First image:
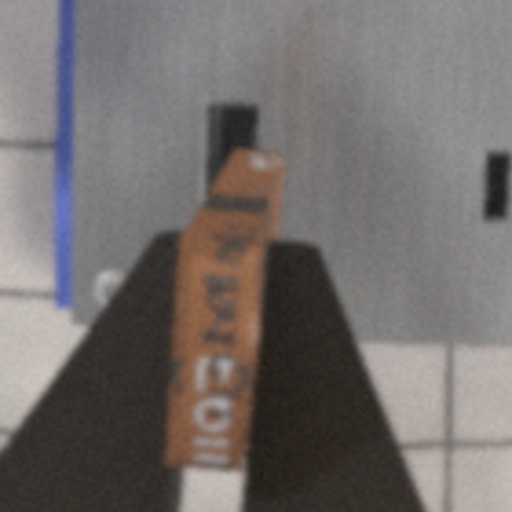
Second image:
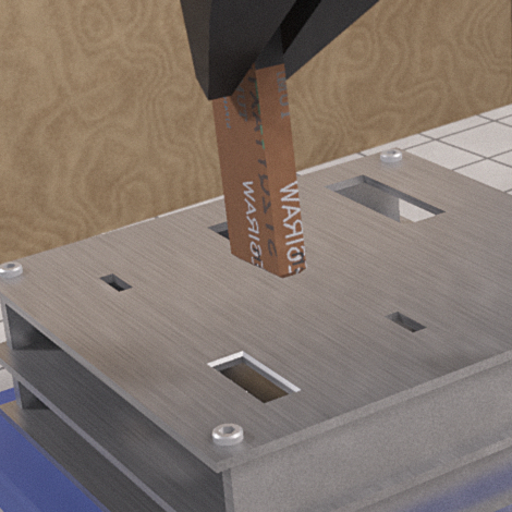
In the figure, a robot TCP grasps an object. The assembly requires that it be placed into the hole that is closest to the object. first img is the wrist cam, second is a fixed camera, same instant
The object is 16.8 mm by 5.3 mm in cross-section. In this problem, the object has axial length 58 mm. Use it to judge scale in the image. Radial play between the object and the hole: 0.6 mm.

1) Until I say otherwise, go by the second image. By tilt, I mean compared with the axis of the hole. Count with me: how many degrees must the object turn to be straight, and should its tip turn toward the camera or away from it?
5 degrees, away from the camera.
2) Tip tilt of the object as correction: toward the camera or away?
As correction, the tip should be tilted 5° away from the camera.
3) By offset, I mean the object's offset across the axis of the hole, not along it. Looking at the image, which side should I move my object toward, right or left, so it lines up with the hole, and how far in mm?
Left, 4 mm
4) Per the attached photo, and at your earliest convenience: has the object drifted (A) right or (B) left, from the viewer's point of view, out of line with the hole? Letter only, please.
A
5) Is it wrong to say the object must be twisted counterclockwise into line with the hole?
No
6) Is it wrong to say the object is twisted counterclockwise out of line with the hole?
Yes
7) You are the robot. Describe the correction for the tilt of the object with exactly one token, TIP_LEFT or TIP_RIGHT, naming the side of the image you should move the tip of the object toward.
TIP_LEFT
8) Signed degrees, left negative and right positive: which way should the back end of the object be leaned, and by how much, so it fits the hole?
+2°
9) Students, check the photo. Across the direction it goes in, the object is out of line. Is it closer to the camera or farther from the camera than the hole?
Farther
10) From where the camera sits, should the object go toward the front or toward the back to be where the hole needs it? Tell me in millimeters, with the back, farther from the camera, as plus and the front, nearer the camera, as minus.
-2 mm
